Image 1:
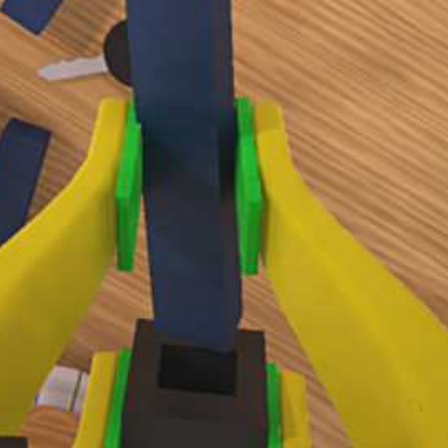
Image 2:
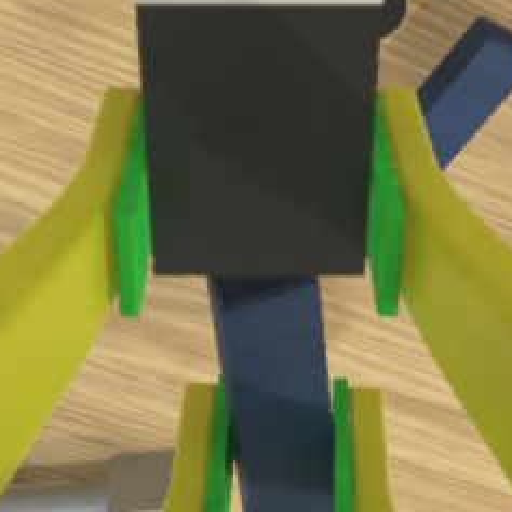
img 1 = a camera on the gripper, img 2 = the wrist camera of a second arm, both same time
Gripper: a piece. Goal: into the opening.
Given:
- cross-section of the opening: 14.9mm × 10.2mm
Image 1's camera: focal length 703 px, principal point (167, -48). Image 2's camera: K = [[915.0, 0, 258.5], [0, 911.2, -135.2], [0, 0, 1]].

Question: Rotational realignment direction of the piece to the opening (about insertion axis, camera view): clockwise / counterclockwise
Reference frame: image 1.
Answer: counterclockwise

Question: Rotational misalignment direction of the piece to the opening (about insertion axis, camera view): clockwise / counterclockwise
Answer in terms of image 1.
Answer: clockwise

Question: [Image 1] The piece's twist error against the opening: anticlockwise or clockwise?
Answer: The twist error is clockwise.

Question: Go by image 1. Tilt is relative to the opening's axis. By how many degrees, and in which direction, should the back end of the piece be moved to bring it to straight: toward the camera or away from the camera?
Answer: 2°, away from the camera

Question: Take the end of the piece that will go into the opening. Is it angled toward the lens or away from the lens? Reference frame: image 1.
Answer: Away from the lens

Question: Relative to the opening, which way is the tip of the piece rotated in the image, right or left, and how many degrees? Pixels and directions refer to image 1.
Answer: Right, 6 degrees

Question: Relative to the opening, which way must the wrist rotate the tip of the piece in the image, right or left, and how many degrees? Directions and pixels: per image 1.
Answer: Left, 6 degrees

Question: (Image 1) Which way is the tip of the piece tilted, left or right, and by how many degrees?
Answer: Right, 6 degrees

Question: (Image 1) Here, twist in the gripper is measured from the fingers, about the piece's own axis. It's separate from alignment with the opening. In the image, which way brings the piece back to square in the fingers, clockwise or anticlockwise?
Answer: anticlockwise

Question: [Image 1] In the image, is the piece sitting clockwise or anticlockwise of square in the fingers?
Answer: clockwise

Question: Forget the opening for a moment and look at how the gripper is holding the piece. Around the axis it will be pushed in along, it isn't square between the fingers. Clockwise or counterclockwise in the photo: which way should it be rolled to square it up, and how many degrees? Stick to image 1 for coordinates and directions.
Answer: counterclockwise, 20 degrees
